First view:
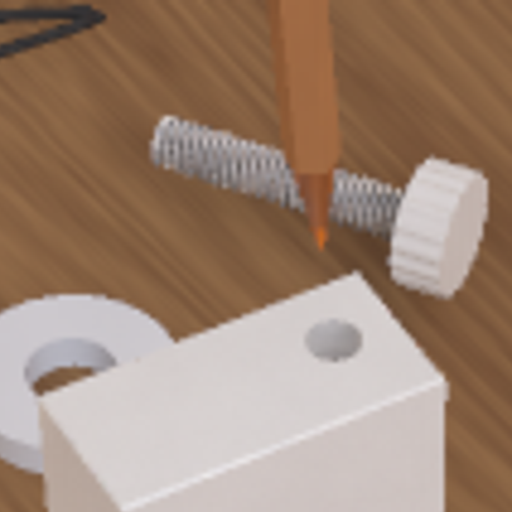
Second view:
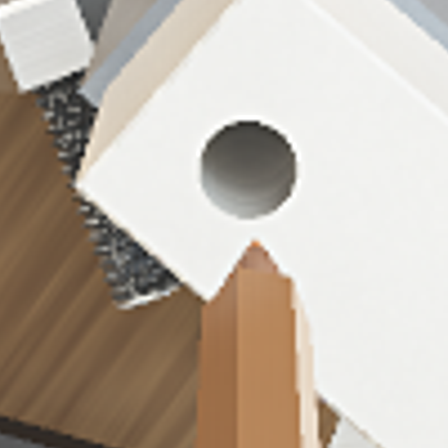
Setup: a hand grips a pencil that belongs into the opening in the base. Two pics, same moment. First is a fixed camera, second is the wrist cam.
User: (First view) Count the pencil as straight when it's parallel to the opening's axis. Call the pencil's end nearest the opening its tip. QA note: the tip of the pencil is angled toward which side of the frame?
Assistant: Right
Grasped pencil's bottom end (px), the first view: (321, 246)
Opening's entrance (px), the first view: (333, 340)
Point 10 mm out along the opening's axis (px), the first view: (333, 286)
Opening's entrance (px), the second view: (248, 169)
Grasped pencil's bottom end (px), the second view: (255, 243)
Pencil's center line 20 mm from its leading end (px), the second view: (256, 342)
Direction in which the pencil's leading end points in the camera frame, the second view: [-0.01, -0.06, 1.00]
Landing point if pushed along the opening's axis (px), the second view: (257, 186)
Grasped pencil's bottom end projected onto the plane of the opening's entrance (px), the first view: (322, 341)
